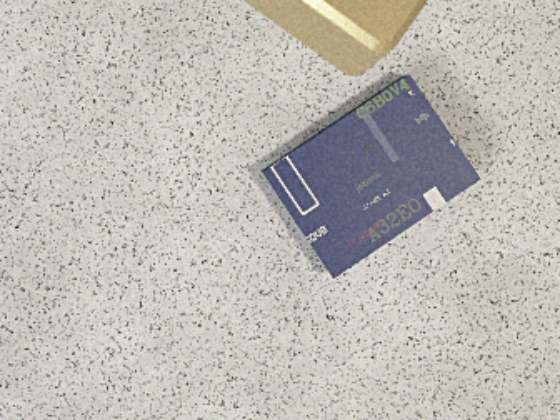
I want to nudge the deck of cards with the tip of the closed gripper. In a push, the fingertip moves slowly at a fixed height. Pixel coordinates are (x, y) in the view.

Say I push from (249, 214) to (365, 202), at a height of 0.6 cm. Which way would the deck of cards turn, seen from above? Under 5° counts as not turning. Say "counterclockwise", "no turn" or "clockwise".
counterclockwise
